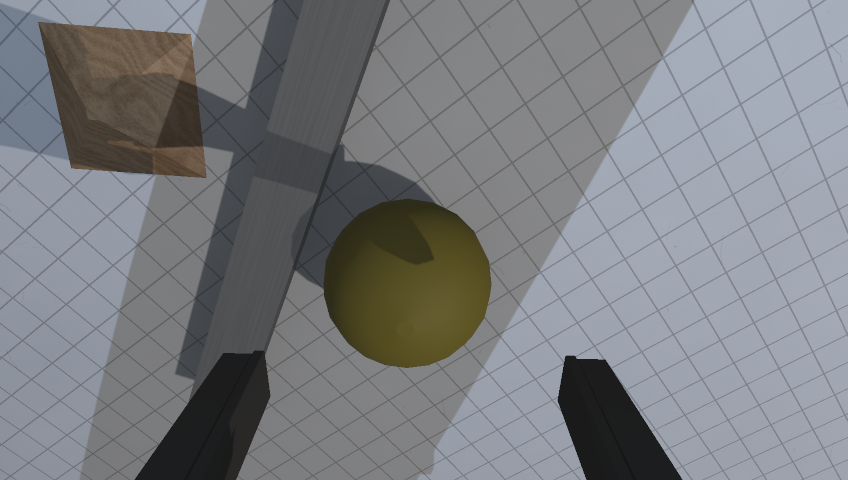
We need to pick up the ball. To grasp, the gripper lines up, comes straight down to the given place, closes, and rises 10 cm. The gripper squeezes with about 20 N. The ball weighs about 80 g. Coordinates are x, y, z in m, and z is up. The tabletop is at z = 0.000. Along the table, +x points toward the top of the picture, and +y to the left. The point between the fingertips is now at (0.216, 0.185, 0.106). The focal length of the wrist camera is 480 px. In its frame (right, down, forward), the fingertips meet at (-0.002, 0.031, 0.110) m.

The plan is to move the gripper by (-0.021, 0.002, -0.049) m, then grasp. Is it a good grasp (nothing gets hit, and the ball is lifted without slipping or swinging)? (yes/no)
no
